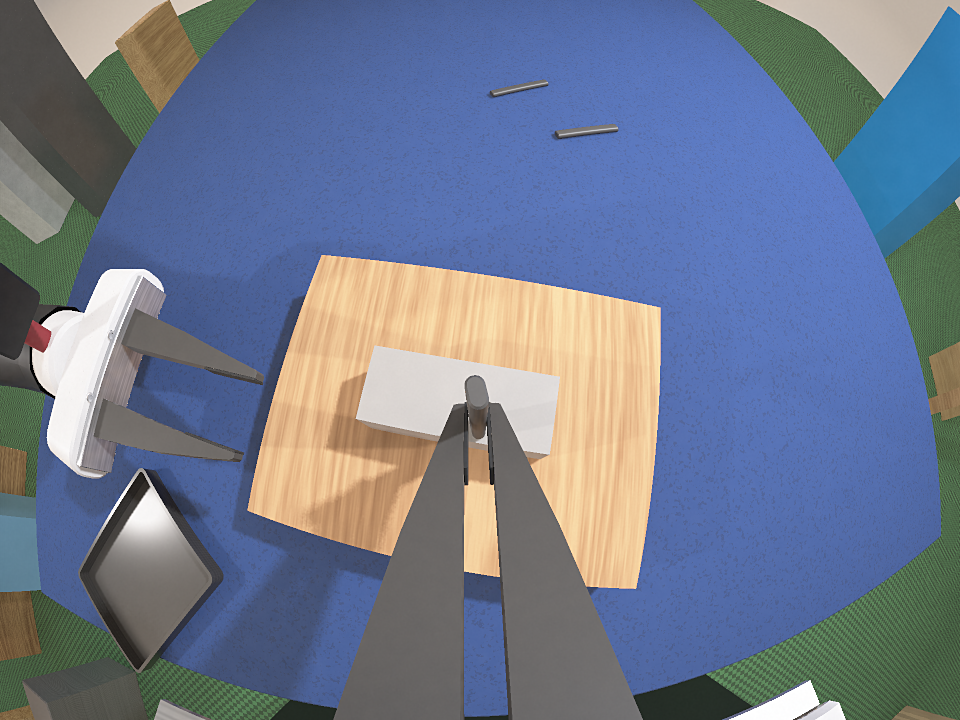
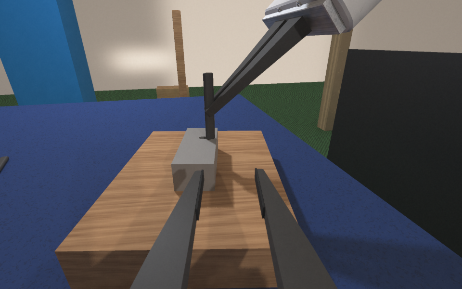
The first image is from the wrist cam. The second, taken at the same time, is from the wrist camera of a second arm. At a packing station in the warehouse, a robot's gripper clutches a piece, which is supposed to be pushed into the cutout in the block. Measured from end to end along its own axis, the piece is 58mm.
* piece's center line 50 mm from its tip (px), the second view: (208, 82)

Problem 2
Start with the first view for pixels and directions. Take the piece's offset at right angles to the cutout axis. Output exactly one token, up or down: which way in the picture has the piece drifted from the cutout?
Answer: down

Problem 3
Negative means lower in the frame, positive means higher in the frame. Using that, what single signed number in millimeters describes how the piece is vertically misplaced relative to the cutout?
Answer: -5.8 mm

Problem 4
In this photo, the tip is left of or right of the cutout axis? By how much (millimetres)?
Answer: left, 3.7 mm

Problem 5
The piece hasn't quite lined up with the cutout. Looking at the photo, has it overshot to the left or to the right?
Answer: It has overshot to the left.
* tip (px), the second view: (210, 138)
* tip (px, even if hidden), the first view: (477, 428)
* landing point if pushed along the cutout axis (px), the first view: (477, 428)
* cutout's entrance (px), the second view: (203, 137)

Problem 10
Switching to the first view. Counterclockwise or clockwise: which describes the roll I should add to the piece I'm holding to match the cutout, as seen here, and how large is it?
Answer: Clockwise, 23.5°.

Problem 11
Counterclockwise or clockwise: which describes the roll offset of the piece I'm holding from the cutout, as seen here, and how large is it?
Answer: Counterclockwise, 23.5°.

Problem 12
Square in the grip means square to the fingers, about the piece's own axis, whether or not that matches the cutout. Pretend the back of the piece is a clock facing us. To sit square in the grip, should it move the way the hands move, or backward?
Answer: It should move the way the hands move, 11.8°.

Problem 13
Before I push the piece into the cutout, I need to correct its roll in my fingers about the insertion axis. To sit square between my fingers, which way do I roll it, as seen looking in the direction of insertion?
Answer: Clockwise
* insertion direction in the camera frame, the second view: [0.00, 0.91, 0.41]
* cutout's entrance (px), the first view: (487, 413)
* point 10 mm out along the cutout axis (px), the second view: (203, 127)
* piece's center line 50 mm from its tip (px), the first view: (476, 399)
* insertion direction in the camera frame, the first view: [0.00, 0.32, 0.95]
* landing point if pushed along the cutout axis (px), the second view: (210, 138)
